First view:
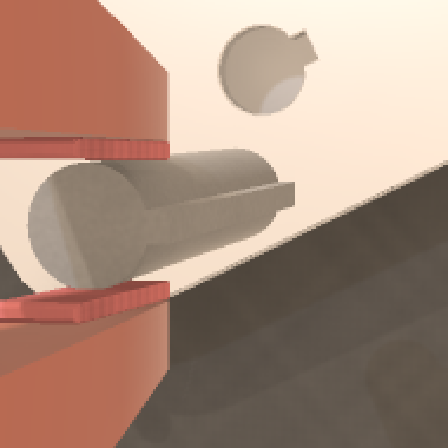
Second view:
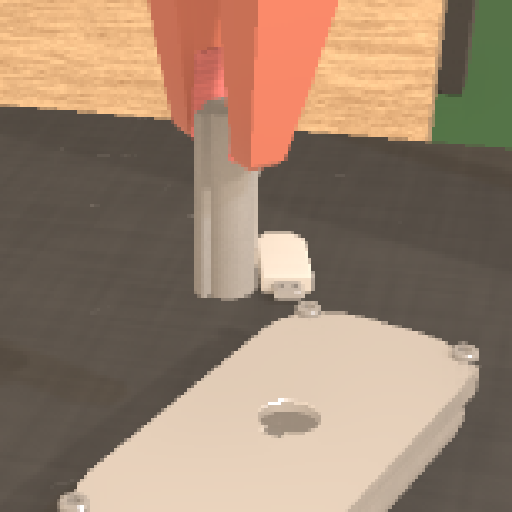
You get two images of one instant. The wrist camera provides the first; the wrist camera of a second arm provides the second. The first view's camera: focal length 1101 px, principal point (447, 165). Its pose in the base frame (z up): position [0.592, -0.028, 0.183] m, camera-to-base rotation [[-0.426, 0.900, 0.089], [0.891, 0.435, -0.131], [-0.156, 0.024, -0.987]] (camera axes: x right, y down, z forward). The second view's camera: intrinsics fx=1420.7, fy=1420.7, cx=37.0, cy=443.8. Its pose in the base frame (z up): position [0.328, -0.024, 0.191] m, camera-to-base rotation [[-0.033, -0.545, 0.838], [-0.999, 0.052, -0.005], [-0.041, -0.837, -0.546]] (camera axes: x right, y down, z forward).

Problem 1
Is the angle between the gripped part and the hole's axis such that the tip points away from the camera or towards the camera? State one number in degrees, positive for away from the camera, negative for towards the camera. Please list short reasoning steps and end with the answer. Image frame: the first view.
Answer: If it were straight, the gripped part would be seen about 20° from end-on
It's seen about 20° from end-on
Its tail end leans 20 - 20 = 0°
So: 0

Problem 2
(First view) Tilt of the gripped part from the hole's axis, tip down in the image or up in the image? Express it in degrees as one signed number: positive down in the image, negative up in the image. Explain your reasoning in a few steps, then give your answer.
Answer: Tip at (236, 193)
30 mm back along its center line: (143, 214)
If it were straight, that would be at (140, 207)
The difference has a component of 6.7 px down in the image
At about 9.18 px/mm, that's 6.7 / 9.18 = 0.7 mm
Its tail end leans asin(0.7 / 30) = 1° that way, so its tip points up in the image
So: -1

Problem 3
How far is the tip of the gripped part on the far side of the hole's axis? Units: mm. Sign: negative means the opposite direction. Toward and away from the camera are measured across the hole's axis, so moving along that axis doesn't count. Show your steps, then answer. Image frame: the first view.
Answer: The first view: tip at (236, 193), hole at (261, 70)
The second view: tip at (228, 287), hole at (289, 416)
Let g be the gap along the axis, d the offset away from the first view's camera, and s the offset downward in the first view
s ≈ 18.2 mm
In the first view it looks 0.4 mm out along the axis: 0.32 g + 0.93 d - 0.15 s = 0.4
In the second view it looks 29.0 mm out along the axis: 0.85 g + 0.31 d + 0.43 s = 29.0
Solving: g = 27.1 mm, d = -6.0 mm
So: -6.0

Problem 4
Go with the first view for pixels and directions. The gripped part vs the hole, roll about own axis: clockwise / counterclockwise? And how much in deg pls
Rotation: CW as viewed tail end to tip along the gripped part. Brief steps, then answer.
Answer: Across its tip, its midline runs from (235, 148) to (237, 239)
Matched to the hole, that would run from (216, 152) to (255, 234)
So it's rolled about 25° clockwise
So: clockwise, 25 deg
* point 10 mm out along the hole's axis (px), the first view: (239, 66)
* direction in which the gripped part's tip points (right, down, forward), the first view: [0.15, -0.05, 0.99]
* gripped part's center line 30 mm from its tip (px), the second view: (230, 163)
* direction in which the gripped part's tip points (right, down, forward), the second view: [0.06, 0.85, 0.53]
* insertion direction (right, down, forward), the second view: [0.04, 0.84, 0.55]
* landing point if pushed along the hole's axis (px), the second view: (224, 388)
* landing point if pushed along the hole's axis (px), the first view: (295, 185)
